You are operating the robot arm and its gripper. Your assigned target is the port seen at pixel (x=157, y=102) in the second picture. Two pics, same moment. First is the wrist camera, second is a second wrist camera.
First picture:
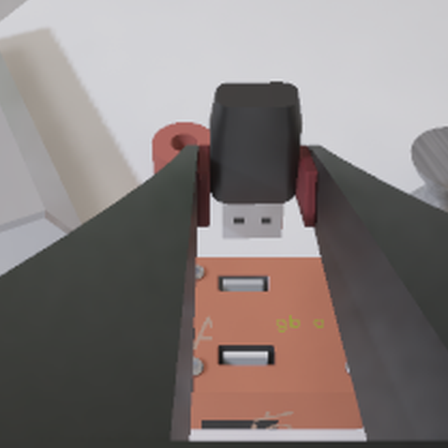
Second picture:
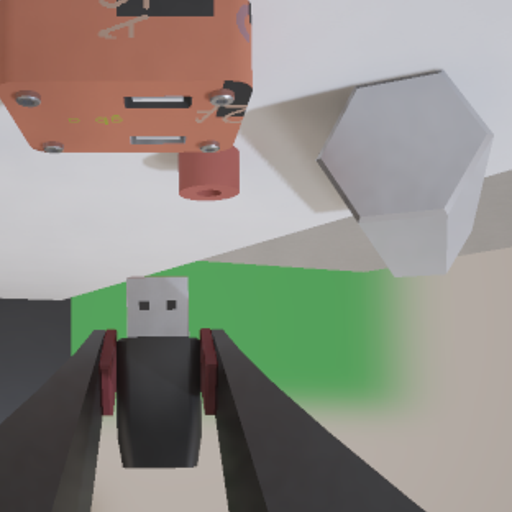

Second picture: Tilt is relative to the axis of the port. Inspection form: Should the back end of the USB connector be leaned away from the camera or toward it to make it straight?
The back end should be leaned 3.3° away from the camera.

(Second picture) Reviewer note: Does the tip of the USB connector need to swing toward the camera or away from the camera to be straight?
The tip needs to swing 3.3° toward the camera.

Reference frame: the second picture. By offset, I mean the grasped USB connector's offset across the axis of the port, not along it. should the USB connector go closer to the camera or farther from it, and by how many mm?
closer to the camera, 7.5 mm

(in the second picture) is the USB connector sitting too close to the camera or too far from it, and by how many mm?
too far from the camera, 7.5 mm

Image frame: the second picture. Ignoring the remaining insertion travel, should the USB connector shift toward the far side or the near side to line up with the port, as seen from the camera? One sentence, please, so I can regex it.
It should shift toward the near side.
